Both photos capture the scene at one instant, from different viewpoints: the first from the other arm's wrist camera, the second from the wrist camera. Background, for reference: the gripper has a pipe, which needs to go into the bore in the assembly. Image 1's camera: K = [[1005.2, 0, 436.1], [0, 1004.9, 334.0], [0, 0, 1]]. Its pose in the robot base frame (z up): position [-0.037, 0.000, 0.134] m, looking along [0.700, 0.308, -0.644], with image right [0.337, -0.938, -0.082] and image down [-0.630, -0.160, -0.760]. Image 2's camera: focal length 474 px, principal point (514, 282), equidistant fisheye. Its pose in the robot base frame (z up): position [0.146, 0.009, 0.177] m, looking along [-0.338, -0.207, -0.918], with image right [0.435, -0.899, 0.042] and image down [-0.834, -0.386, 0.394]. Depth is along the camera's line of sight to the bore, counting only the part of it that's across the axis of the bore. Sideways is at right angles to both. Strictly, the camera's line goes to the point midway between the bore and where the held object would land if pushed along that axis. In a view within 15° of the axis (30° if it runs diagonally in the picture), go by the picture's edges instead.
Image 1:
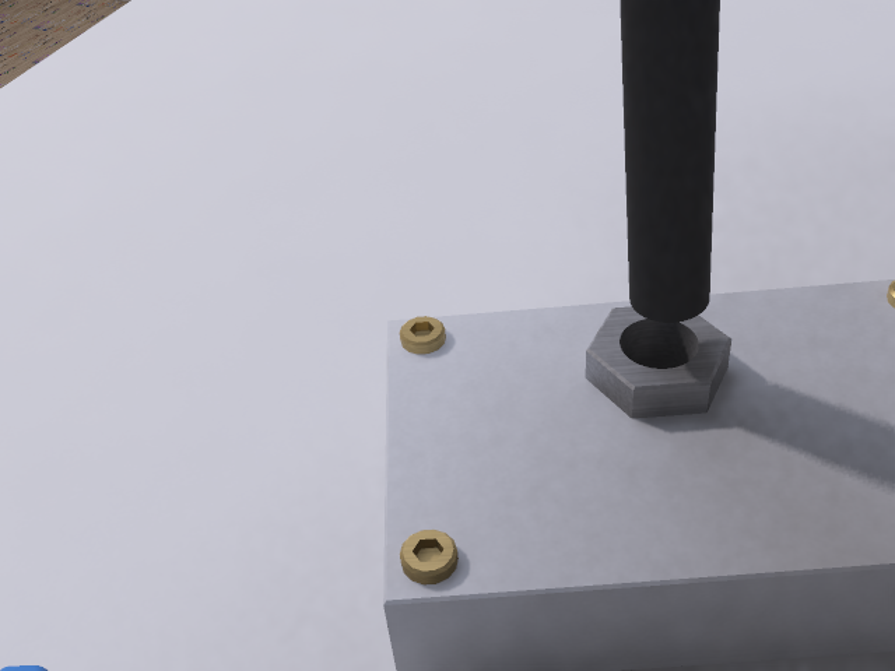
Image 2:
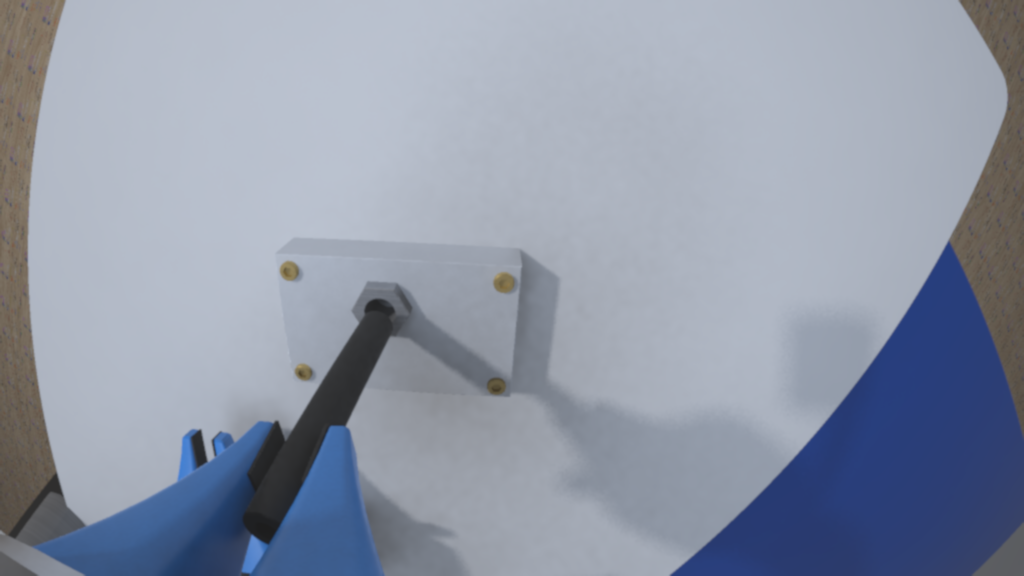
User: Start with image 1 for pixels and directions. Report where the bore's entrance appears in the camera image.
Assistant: (658, 342)
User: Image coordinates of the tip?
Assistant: (669, 297)
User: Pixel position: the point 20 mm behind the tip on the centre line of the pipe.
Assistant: (669, 166)
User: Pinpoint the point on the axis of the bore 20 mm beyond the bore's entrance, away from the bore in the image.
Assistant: (668, 220)
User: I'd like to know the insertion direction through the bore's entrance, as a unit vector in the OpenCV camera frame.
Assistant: [0.08, 0.76, 0.64]
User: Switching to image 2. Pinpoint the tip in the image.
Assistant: (377, 325)
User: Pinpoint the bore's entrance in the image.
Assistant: (379, 313)
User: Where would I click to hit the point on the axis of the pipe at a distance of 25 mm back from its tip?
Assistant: (351, 370)
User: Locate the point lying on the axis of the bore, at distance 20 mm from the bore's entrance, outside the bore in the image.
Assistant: (365, 344)
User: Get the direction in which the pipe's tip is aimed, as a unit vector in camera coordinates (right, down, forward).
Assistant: [0.02, -0.39, 0.92]
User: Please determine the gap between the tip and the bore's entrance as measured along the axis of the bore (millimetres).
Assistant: 8.0 mm
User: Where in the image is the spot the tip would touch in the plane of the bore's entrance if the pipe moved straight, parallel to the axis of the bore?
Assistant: (382, 314)
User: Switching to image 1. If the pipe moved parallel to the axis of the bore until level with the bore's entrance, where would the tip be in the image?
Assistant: (665, 343)
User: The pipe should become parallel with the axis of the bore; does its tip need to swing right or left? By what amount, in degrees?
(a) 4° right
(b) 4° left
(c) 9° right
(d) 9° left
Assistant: b
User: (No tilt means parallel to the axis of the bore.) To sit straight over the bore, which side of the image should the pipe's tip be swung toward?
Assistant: Left
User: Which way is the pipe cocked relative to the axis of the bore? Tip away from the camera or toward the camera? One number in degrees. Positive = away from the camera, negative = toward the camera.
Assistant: 1
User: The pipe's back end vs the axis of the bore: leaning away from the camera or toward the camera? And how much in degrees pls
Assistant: toward, 1°
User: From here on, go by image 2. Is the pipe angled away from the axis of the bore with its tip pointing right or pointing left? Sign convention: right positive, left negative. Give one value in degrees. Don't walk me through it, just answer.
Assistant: 3
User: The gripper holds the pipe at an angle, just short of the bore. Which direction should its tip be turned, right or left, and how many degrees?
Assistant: Left, 3 degrees
